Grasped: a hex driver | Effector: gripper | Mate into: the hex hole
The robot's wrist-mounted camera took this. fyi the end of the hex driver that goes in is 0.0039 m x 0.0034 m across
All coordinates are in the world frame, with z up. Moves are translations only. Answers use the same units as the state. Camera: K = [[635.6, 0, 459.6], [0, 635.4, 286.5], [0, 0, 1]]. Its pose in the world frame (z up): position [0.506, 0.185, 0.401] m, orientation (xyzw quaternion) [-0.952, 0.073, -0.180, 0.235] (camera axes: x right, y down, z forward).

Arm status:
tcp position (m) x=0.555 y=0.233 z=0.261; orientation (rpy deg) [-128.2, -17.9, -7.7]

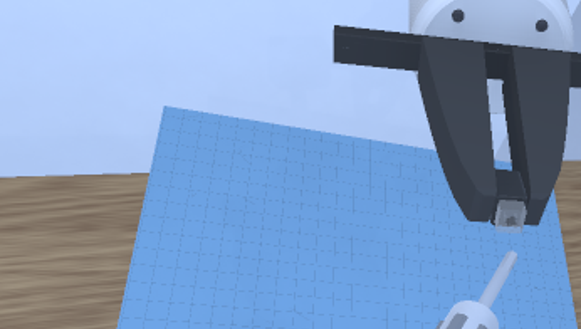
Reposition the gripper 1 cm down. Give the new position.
x=0.555 y=0.233 z=0.251
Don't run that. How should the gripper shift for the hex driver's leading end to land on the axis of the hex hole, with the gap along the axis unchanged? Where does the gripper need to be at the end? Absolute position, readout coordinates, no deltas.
x=0.557 y=0.233 z=0.262
